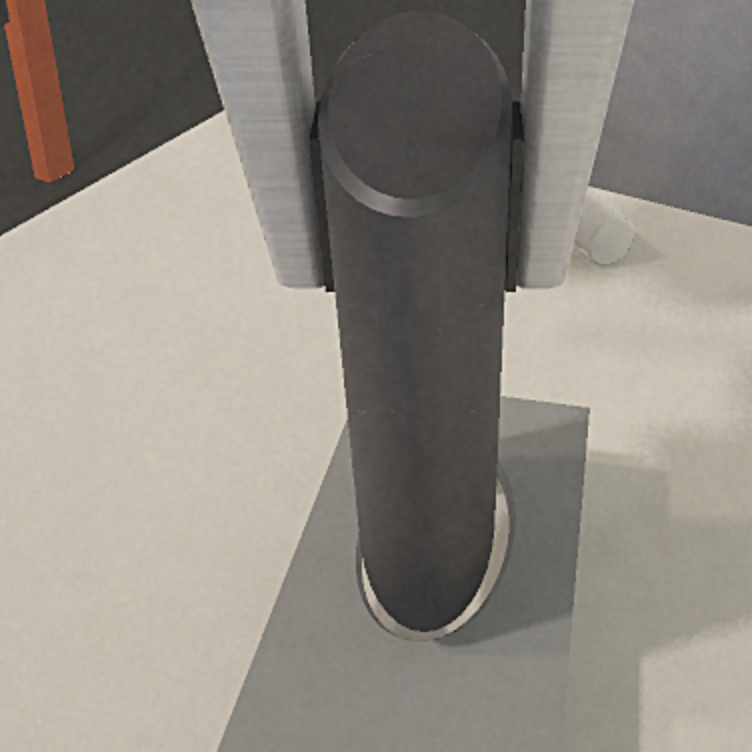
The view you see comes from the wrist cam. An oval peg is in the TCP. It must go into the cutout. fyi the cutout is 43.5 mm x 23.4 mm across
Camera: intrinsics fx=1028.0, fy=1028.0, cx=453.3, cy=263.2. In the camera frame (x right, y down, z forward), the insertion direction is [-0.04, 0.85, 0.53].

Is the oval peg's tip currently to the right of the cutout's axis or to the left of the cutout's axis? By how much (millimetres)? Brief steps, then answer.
Leading end at (427, 515), cutout at (437, 527)
Gap along the axis ≈ 8.2 mm
Pushed straight in, it lands at (426, 552)
Its miss has a component of 10.5 px left
Scale that way ≈ 6.14 px/mm
Offset = 10.5 / 6.14 = 1.7 mm
=> 1.7 mm left

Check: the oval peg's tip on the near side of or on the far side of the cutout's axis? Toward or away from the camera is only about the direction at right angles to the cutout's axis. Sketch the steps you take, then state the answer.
Leading end at (427, 515), cutout at (437, 527)
Gap along the axis ≈ 8.2 mm
Pushed straight in, it lands at (426, 552)
Its miss has a component of 24.6 px to the near side
Scale that way ≈ 4.64 px/mm
Offset = 24.6 / 4.64 = 5.3 mm
=> Near side

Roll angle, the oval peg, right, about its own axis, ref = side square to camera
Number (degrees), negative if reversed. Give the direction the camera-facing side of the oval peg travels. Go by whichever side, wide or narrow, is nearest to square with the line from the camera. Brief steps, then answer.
Across its leading end, its midline runs from (368, 515) to (486, 515)
Square to the camera, that would run from (368, 517) to (486, 513)
So it's rolled about 2° left
=> -2

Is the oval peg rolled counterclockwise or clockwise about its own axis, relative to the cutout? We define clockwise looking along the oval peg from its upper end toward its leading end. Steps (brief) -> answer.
Across its leading end, its midline runs from (368, 515) to (486, 515)
Matched to the cutout, that would run from (369, 507) to (485, 523)
So it's rolled about 10° counterclockwise
=> Counterclockwise

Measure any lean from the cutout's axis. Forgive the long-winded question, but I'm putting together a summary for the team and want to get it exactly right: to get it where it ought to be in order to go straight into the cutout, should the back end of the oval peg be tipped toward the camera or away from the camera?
Away

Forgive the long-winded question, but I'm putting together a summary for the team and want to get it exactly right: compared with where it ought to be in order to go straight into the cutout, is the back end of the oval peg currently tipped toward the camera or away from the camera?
Toward
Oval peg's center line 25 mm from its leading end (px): (424, 408)
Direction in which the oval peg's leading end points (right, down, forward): [0.00, 0.76, 0.65]
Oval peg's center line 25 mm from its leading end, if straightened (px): (431, 389)
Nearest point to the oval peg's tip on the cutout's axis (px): (439, 491)
